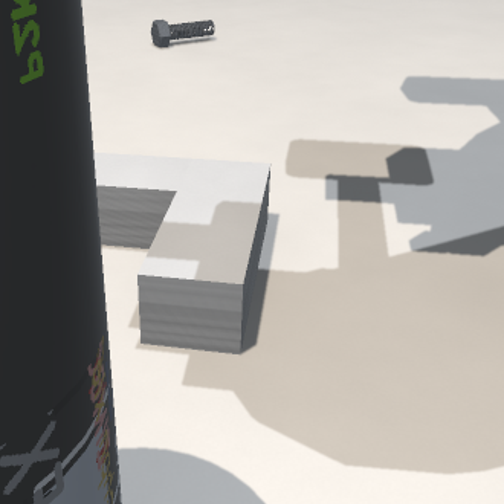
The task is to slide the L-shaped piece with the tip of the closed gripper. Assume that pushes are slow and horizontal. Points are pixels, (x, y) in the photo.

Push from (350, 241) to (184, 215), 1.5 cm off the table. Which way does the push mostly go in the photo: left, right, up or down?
left

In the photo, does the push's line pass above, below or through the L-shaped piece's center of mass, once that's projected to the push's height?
Through it

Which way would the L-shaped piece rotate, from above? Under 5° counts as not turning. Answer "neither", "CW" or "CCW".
neither
